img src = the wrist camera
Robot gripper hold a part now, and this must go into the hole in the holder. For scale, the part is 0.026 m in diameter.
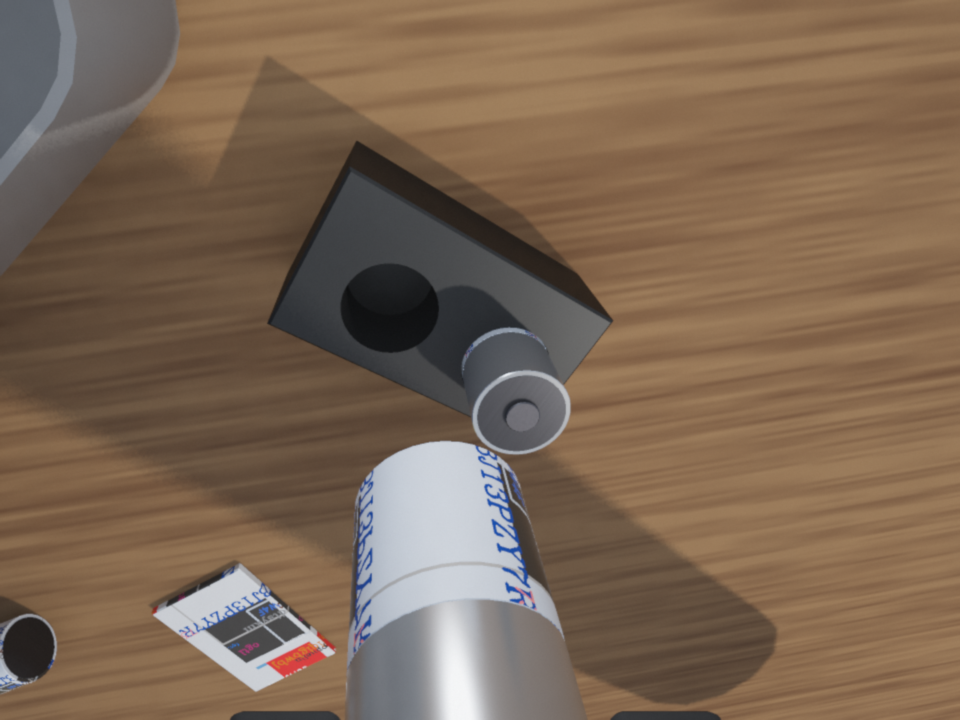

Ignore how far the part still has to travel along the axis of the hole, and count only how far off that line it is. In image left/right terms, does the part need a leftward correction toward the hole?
Yes
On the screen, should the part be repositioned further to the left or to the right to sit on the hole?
It should be repositioned further to the left.
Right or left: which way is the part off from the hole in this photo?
It's off to the right.
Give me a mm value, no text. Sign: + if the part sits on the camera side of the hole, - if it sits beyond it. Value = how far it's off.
1.7
